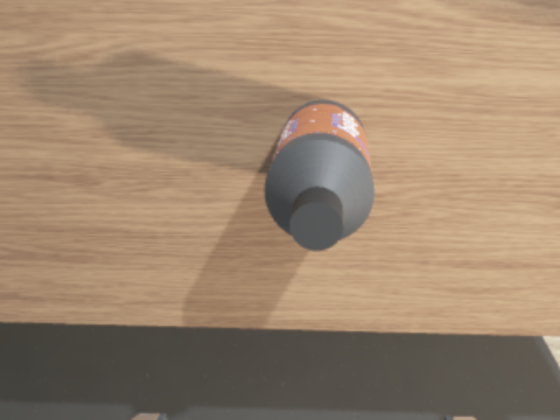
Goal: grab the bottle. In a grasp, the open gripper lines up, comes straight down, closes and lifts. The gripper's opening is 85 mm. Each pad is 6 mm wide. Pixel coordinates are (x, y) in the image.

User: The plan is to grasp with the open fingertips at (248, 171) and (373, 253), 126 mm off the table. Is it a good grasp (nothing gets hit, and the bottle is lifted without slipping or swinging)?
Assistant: Yes
